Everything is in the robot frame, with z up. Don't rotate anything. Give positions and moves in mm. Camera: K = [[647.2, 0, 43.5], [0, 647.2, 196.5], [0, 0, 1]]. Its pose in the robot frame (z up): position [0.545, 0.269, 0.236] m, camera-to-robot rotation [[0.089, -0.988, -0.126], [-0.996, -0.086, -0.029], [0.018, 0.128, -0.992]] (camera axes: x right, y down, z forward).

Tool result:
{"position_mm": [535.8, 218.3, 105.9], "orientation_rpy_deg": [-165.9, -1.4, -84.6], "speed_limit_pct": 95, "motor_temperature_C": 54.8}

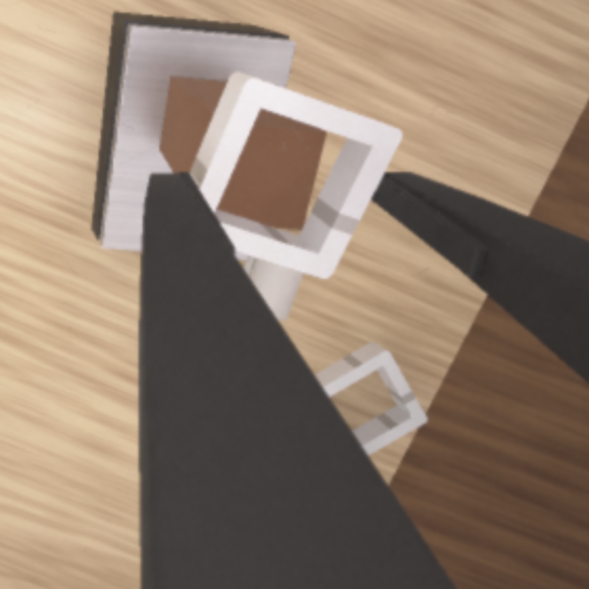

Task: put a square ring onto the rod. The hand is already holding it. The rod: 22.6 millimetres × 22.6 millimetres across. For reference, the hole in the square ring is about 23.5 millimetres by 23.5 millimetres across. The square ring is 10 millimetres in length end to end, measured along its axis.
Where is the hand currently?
[535.8, 218.3, 105.9]
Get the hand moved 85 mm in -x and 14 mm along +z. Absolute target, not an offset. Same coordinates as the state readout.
[450.8, 218.3, 119.9]
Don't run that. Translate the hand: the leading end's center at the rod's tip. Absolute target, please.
[533.6, 218.4, 101.5]
